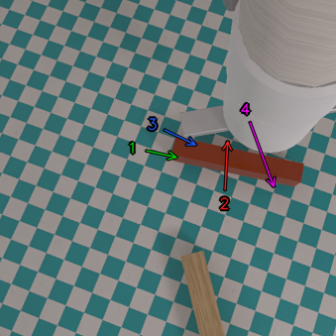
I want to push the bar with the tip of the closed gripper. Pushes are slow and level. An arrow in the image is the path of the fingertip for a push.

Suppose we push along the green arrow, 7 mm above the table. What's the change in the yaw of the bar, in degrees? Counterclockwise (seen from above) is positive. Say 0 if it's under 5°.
0
